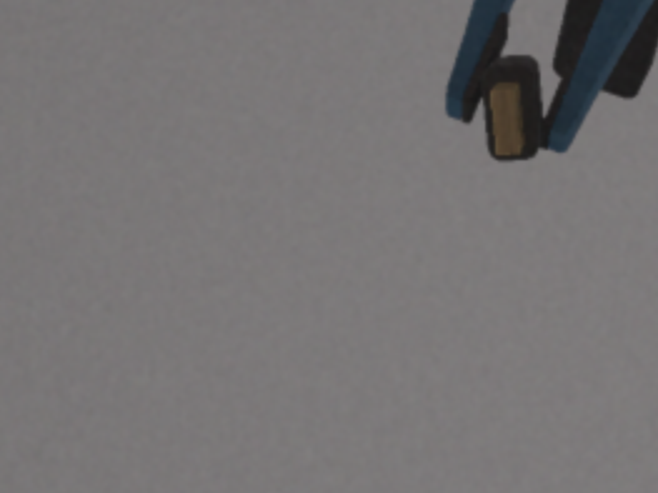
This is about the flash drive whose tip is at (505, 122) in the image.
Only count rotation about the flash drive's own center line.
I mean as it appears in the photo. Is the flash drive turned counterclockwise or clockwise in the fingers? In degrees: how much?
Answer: Counterclockwise, 21 degrees
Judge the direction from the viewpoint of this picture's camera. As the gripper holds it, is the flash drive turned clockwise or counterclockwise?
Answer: Counterclockwise
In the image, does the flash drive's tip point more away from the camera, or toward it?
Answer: Toward
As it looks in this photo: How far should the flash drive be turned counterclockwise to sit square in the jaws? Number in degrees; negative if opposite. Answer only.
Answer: -21
